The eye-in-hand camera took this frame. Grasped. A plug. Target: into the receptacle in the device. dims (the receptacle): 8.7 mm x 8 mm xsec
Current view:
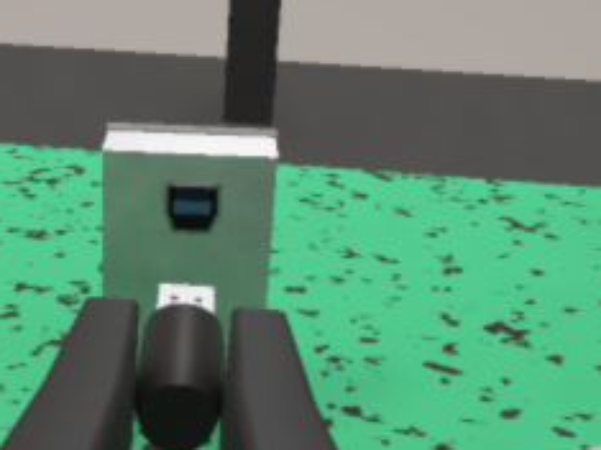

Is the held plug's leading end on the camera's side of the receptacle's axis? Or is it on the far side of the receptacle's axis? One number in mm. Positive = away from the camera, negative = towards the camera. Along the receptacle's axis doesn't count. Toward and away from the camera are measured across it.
4.5

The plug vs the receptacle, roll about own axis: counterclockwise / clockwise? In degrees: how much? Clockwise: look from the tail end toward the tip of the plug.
1.9° clockwise

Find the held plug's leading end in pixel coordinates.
(185, 307)

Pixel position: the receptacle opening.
(192, 209)

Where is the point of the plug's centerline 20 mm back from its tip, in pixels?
(181, 363)

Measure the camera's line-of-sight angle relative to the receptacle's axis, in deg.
17.3

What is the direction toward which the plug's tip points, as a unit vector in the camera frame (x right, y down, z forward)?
[0.03, -0.47, 0.88]

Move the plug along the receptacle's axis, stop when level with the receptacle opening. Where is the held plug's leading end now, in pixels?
(190, 233)
